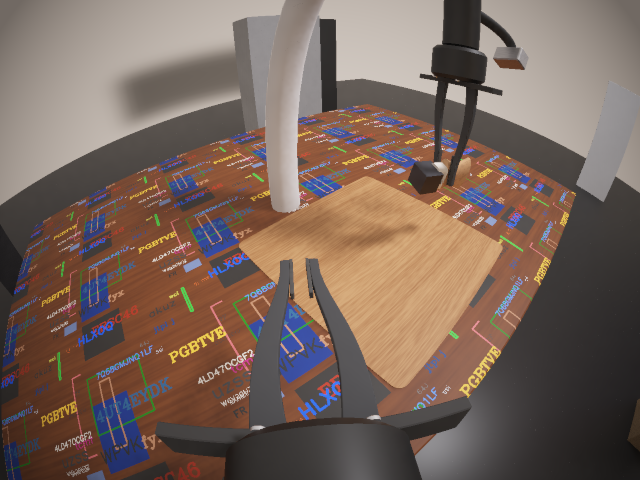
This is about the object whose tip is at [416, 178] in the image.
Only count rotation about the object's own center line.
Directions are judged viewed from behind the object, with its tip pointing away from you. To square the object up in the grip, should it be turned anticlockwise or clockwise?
clockwise
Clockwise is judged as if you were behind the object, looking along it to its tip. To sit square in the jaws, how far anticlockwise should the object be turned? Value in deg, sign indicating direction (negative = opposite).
-17
